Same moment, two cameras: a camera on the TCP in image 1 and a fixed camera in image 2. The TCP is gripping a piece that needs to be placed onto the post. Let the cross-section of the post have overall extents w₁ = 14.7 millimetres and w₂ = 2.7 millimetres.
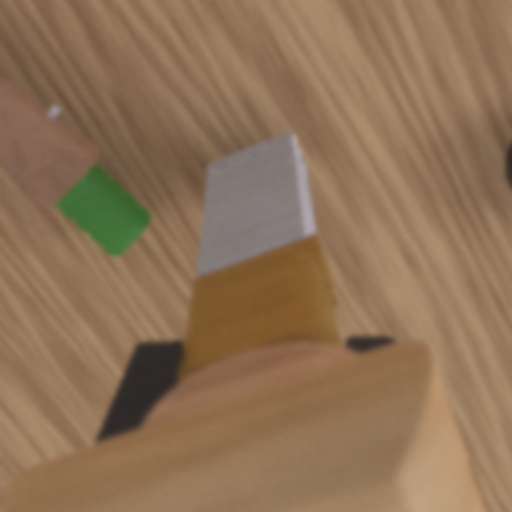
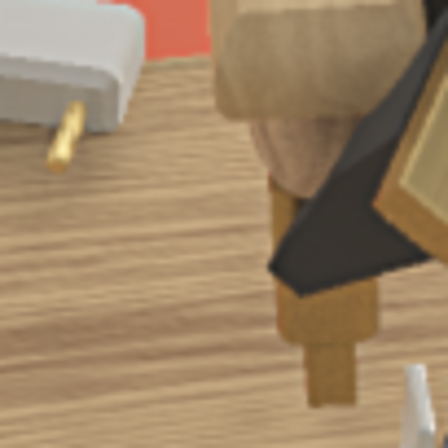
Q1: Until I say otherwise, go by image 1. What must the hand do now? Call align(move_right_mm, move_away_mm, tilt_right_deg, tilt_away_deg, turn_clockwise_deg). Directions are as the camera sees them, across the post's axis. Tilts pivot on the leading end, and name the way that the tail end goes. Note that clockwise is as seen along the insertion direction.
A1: align(-0.6, 13.8, 0, 4, -1)
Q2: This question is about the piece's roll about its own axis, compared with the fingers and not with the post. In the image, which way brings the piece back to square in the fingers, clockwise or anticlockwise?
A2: clockwise
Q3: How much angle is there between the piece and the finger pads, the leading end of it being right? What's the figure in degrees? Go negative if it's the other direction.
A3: 0
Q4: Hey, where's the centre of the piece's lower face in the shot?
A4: [262, 275]
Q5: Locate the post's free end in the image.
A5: [261, 349]
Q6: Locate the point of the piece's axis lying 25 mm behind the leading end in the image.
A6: [264, 354]
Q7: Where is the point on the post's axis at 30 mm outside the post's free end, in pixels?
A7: [263, 469]
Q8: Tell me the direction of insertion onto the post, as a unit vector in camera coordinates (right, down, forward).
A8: [0.03, -0.52, 0.85]
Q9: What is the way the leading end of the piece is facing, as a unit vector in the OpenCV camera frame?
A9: [0.04, -0.46, 0.89]
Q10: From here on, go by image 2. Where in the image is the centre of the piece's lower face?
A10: [328, 363]
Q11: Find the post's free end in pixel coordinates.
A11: [420, 396]
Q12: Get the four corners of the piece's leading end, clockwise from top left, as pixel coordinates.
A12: [299, 321], [348, 318], [358, 406], [307, 409]
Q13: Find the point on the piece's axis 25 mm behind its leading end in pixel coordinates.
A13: [323, 225]
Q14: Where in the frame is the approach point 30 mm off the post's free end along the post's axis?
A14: [431, 231]
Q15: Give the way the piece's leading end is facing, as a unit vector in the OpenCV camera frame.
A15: [0.06, 0.85, 0.53]
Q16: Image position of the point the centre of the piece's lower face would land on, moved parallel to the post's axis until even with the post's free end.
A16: [328, 372]
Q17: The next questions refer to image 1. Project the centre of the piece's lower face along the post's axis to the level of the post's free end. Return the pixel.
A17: [262, 270]
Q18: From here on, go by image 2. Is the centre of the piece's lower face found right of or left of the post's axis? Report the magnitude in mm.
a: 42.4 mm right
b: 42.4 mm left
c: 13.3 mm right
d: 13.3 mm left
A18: d
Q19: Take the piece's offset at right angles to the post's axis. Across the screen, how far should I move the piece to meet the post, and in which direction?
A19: 13.3 mm to the right
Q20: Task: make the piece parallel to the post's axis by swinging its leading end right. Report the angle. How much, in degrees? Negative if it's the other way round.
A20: -4
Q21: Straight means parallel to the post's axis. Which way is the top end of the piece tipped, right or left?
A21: It's tipped left.
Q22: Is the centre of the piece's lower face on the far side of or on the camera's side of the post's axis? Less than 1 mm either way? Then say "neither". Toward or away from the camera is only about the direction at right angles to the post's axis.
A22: Far side
